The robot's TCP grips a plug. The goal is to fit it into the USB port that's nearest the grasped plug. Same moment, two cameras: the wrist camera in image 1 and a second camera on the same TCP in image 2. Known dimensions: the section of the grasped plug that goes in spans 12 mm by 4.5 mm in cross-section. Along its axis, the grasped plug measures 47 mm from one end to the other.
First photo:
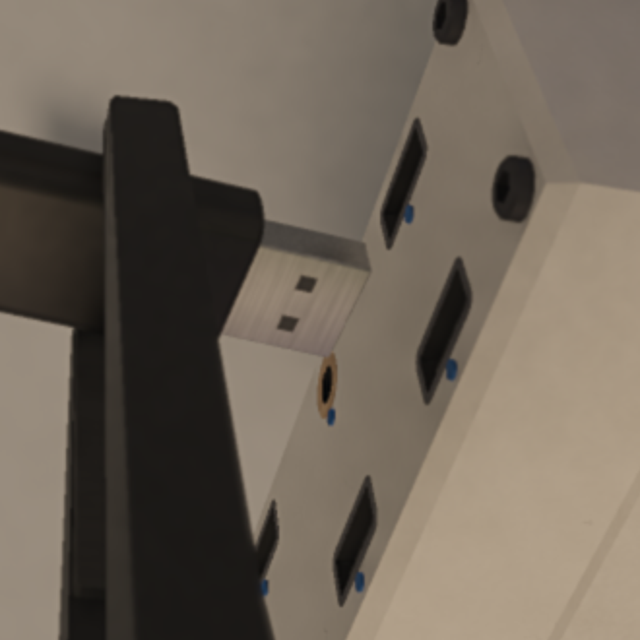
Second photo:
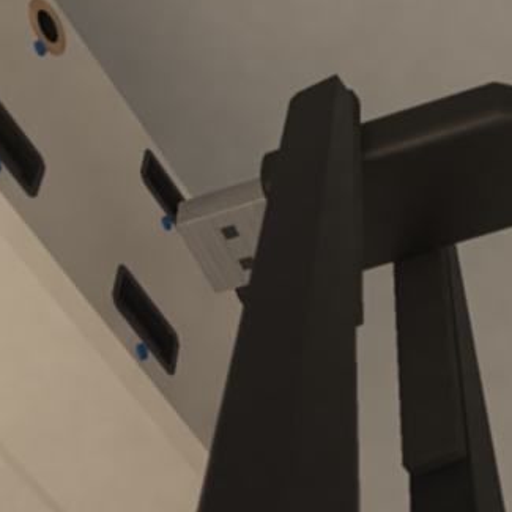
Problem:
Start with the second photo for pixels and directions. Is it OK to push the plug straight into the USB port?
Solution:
Not yet. Swing the plug's tail end 4 degrees up in the image and 3 degrees closer to the camera, pivoting on its tip. Move the plug 6 mm down in the image and 3 mm closer to the camera. Then guide it straight in.
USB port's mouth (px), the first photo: (442,331)
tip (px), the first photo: (347,300)
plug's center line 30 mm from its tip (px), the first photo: (58,235)
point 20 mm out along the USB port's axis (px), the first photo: (242,302)
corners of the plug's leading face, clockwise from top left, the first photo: (366,241), (373,270), (329,359), (323,328)
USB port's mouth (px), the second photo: (146,320)
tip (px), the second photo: (197,248)
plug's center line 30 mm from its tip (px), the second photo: (428,178)
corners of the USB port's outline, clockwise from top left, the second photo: (123,271), (174,338), (170,368), (116,300)
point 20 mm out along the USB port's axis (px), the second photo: (294,264)
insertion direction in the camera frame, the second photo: [-0.91, 0.37, 0.19]
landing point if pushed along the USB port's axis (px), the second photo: (141,270)
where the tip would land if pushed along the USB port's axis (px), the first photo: (422,311)
